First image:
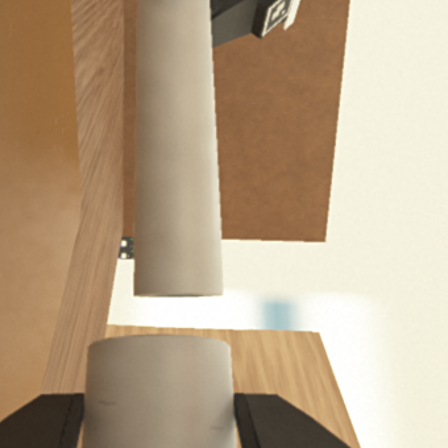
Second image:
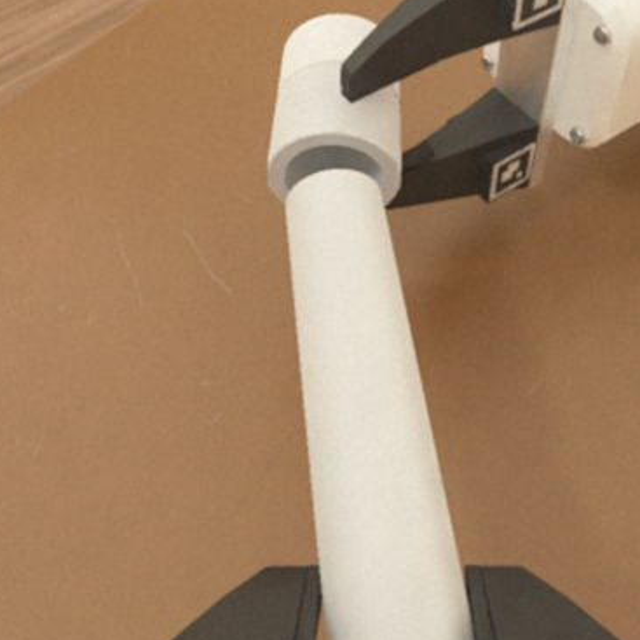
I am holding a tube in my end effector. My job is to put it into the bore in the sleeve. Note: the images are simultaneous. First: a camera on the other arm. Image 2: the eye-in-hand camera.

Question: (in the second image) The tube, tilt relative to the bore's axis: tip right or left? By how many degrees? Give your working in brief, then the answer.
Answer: Tip at (333, 201)
50 mm back along its center line: (369, 435)
If it were straight, that would be at (319, 438)
The difference has a component of 49.2 px right
At about 6.05 px/mm, that's 49.2 / 6.05 = 8.1 mm
Its back end leans asin(8.1 / 50) = 9° that way, so its tip points left
Final answer: 9° left
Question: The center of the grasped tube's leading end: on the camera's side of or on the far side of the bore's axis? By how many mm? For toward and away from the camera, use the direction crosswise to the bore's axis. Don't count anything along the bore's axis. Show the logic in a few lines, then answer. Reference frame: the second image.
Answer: The second image: tip at (333, 201), bore at (334, 179)
The first image: tip at (178, 296), bore at (158, 346)
Let g be the gap along the axis, d the offset away from the second image's camera, and s the offset to the right in the second image
s ≈ 0.2 mm
In the second image it looks 4.7 mm out along the axis: 0.76 g + 0.65 d = 4.7
In the first image it looks 4.4 mm across the axis (right is positive): -1.0 d - 0.09 s = 4.4
Solving: g = 10.0 mm, d = -4.4 mm
Final answer: 4.4 mm to the camera's side
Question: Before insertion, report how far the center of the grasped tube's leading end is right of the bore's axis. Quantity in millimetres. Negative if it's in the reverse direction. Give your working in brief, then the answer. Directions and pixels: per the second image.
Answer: Tip at (333, 201), bore at (334, 179)
Gap along the axis ≈ 10.1 mm
Pushed straight in, it lands at (335, 166)
Its miss has a component of 0.9 px right
Scale that way ≈ 4.48 px/mm
Offset = 0.9 / 4.48 = 0.2 mm
Final answer: 0.2
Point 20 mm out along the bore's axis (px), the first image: (158, 251)
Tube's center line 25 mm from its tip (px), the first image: (176, 184)
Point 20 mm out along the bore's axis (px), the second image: (329, 253)
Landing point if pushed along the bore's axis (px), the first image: (179, 345)
